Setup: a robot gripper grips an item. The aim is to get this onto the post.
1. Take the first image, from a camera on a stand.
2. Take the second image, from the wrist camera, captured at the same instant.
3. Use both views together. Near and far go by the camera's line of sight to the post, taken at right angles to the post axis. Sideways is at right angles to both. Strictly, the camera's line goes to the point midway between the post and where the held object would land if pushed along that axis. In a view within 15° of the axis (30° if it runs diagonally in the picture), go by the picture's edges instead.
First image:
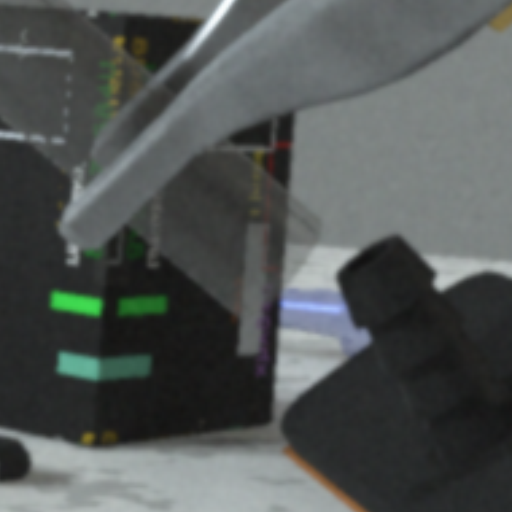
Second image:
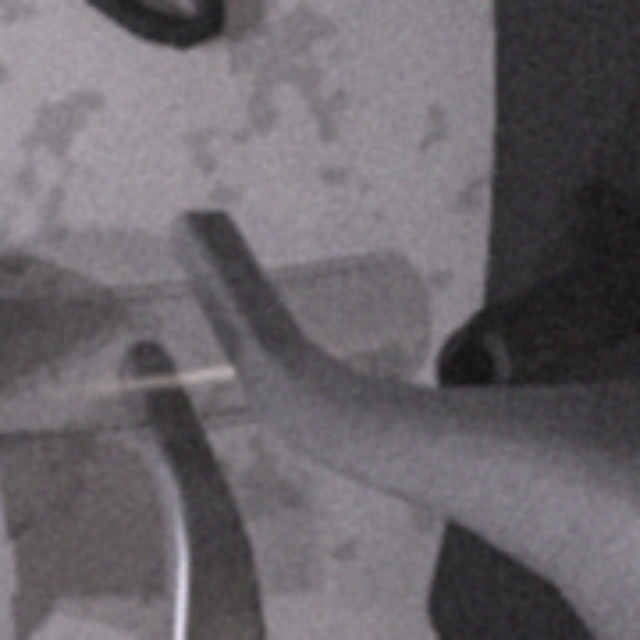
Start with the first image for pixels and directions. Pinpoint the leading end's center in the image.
(280, 268)

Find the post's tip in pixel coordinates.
(367, 257)

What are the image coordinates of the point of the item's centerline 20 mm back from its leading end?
(147, 155)

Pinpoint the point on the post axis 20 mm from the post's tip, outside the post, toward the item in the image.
(271, 108)

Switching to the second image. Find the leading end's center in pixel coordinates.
(388, 320)

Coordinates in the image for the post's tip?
(471, 369)

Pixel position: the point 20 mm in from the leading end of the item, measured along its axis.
(207, 354)

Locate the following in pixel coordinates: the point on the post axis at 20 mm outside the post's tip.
(341, 428)

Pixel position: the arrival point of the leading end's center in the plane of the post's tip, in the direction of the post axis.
(409, 313)

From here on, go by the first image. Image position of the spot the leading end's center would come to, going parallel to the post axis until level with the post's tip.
(297, 295)

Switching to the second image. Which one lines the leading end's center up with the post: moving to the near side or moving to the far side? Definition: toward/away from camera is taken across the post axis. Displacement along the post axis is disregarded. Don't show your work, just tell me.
near side

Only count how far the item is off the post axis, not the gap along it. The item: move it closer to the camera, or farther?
Closer

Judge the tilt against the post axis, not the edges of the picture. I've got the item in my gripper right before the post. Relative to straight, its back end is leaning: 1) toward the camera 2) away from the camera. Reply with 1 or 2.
2

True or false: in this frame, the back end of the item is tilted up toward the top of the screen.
True

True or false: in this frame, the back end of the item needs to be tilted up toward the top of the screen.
False
